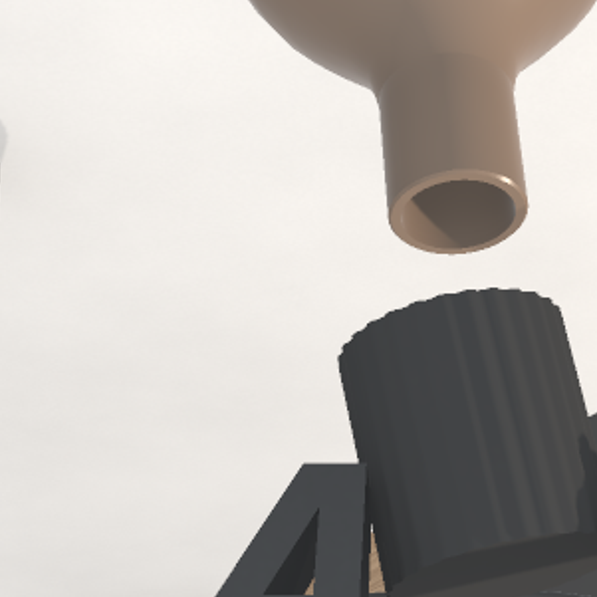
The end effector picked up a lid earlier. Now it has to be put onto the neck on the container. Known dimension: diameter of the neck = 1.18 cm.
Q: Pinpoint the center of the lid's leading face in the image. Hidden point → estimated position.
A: (450, 341)
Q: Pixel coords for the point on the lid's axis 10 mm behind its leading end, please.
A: (479, 466)
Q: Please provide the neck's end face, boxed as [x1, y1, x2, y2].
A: [388, 172, 528, 255]
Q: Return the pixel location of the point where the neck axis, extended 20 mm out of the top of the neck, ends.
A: (480, 425)
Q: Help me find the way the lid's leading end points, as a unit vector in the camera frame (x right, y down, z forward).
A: [-0.22, -0.93, 0.30]
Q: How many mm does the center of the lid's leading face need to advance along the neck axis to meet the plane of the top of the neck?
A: 17 mm
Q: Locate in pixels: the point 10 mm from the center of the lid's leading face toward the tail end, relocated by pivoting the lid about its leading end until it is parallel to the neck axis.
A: (462, 461)
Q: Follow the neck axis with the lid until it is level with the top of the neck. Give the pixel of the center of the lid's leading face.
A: (432, 157)
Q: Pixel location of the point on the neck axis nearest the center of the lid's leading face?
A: (477, 392)
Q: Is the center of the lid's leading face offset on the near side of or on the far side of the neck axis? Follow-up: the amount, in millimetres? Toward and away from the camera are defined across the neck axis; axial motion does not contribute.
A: near side, 8 mm
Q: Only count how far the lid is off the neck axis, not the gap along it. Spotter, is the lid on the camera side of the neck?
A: Yes
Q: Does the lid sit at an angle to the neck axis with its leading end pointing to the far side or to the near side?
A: near side
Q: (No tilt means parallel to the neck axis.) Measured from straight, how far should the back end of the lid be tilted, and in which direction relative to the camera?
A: 8°, toward the camera
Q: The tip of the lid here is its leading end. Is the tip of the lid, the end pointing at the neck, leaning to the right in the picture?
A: No
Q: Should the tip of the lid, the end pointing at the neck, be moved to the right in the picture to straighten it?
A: Yes
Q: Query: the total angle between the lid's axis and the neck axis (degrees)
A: 11°
